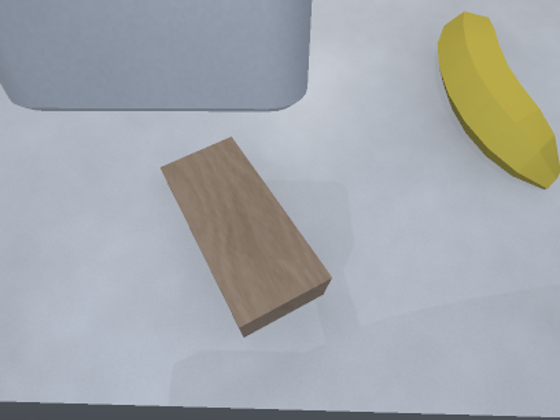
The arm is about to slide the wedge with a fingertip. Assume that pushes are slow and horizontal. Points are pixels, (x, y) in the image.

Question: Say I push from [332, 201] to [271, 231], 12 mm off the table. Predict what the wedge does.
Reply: It slides along with almost no turn.
